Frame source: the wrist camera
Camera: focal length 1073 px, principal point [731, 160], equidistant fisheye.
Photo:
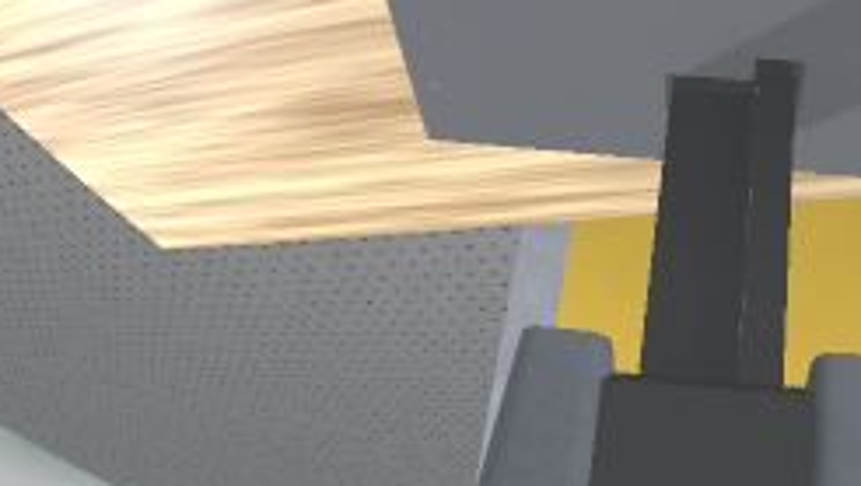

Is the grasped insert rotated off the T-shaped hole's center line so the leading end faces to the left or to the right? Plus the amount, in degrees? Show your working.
Leading end at [730, 107]
30 mm back along its center line: [706, 410]
If it were straight, that would be at [703, 410]
The difference has a component of 2.7 px to the right
At about 12.55 px/mm, that's 2.7 / 12.55 = 0.2 mm
Its back end leans asin(0.2 / 30) = 0° that way
Answer: 0°
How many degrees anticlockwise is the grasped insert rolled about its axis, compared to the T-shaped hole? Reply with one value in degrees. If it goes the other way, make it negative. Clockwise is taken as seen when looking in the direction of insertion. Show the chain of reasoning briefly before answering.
Across its leading end, its midline runs from [671, 103] to [790, 112]
Matched to the T-shaped hole, that would run from [671, 103] to [790, 112]
So it's rolled about 0°
Answer: 0
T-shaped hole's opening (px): [732, 98]
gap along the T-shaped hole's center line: 1.1 mm
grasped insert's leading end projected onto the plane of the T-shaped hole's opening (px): [731, 98]
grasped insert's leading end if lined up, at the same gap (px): [731, 108]
